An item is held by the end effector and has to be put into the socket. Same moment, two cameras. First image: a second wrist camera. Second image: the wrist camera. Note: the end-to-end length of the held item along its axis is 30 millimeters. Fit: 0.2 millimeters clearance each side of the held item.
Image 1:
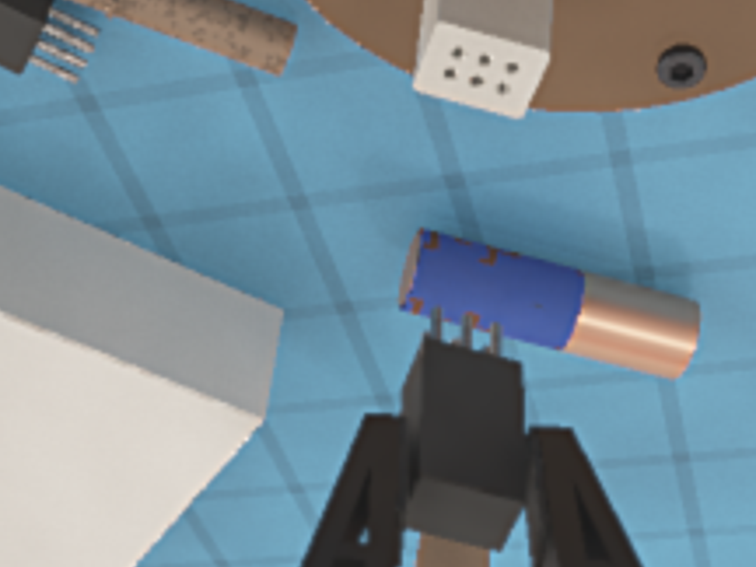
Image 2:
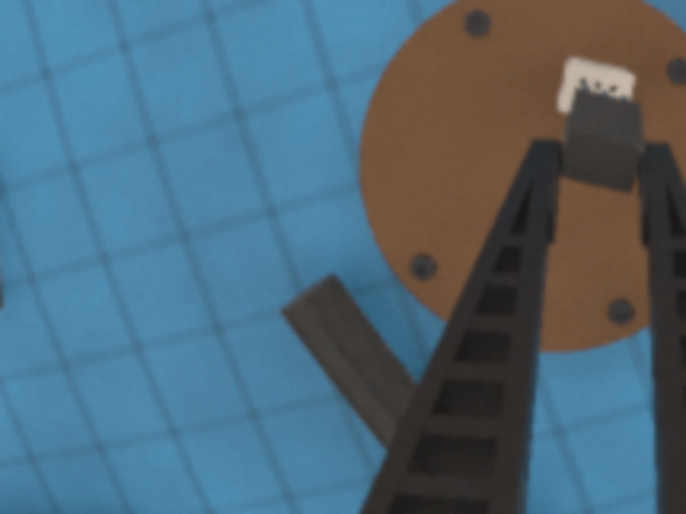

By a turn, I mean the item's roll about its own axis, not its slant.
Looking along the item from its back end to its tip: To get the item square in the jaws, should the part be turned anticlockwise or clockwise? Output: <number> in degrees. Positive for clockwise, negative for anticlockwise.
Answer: -13.4
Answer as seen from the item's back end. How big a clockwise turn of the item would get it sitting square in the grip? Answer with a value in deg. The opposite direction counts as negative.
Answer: -13.4
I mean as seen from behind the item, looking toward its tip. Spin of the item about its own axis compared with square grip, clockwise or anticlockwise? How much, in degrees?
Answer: 13.4 degrees clockwise
